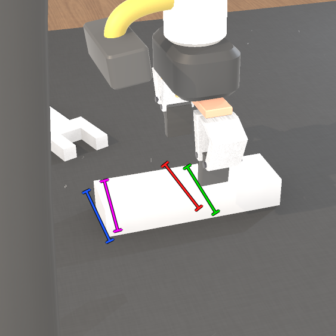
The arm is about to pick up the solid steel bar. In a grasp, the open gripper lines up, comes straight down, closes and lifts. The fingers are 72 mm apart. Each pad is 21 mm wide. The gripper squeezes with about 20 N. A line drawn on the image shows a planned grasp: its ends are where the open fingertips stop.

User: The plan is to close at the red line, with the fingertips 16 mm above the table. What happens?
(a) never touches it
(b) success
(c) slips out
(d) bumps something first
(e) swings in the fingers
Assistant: b
